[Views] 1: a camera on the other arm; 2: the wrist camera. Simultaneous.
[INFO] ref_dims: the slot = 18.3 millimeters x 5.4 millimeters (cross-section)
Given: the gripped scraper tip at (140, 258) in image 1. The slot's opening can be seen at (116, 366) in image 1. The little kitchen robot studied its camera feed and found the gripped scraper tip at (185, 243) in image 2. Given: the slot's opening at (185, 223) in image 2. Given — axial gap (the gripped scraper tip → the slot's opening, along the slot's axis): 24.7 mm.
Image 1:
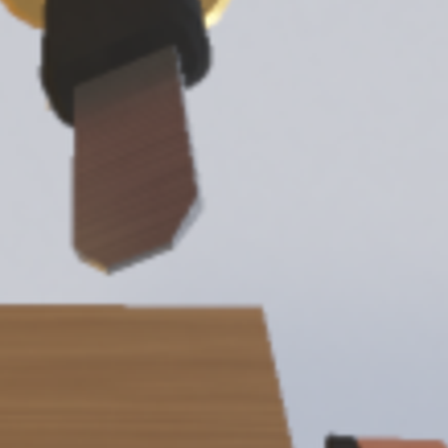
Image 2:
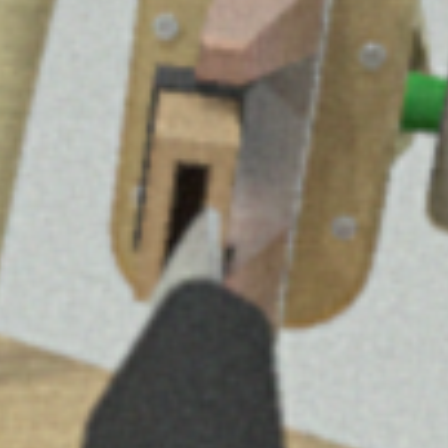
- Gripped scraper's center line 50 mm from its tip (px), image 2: (179, 346)
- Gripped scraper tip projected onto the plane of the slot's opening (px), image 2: (187, 204)
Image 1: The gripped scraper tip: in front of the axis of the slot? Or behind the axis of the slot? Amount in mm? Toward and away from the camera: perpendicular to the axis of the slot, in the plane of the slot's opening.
Behind, 0.4 mm
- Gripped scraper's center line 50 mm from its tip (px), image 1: (128, 101)
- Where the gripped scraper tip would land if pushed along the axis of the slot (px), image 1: (148, 368)
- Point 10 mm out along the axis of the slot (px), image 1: (114, 318)
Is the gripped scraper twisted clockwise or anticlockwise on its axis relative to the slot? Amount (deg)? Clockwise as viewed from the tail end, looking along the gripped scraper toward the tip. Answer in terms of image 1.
Clockwise, 24°
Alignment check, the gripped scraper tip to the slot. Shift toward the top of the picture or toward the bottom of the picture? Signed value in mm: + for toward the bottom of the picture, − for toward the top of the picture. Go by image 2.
2.8
